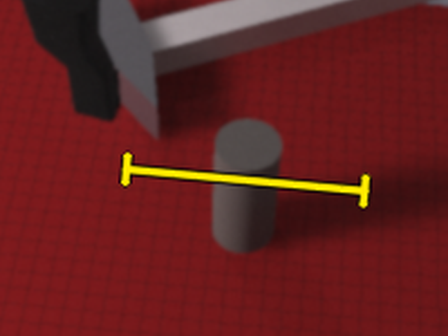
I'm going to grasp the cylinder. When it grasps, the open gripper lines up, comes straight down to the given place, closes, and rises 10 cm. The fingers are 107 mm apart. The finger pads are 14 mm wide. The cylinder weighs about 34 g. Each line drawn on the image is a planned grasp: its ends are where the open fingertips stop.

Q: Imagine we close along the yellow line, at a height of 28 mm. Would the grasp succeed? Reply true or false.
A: true
